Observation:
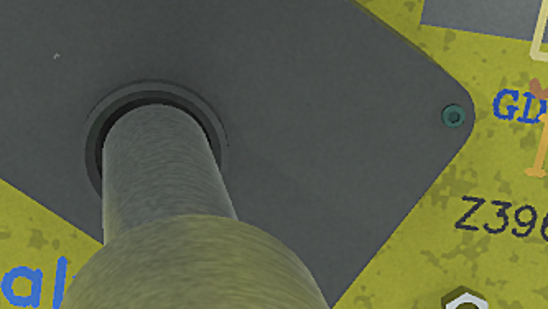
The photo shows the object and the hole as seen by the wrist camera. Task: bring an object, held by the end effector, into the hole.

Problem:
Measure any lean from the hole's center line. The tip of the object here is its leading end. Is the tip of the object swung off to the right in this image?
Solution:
No.

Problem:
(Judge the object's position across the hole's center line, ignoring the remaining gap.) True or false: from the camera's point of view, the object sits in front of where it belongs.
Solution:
True

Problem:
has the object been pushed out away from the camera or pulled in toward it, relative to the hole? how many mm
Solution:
pulled in toward the camera, 1.6 mm

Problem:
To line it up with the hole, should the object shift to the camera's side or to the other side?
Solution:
the other side
